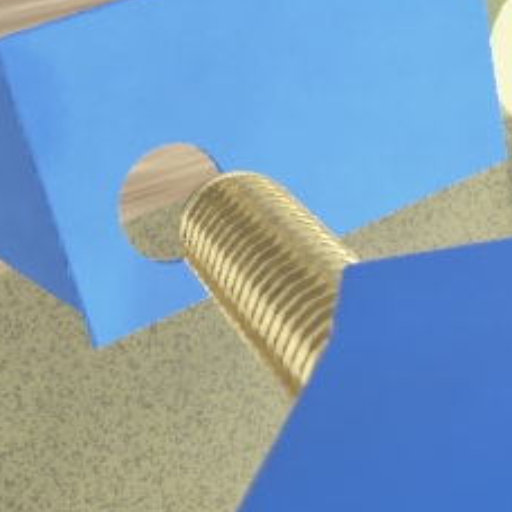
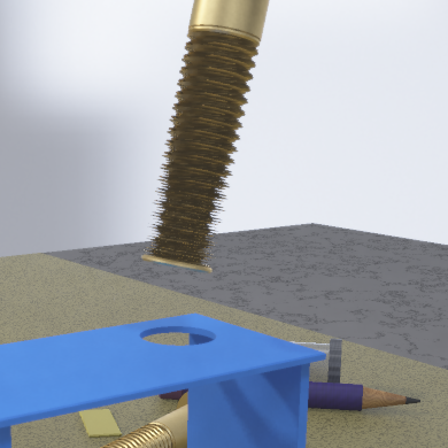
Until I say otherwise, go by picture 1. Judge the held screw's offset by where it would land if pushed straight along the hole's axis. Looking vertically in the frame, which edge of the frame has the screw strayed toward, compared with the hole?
The top edge
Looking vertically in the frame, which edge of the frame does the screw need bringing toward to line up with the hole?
The bottom edge
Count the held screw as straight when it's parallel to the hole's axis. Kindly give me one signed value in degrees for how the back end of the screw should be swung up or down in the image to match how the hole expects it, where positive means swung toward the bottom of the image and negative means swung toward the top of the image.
-10°
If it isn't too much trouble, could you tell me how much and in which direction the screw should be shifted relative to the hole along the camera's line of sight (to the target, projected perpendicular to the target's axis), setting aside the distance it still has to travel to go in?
0.7 mm toward the camera
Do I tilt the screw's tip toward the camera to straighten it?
Yes.
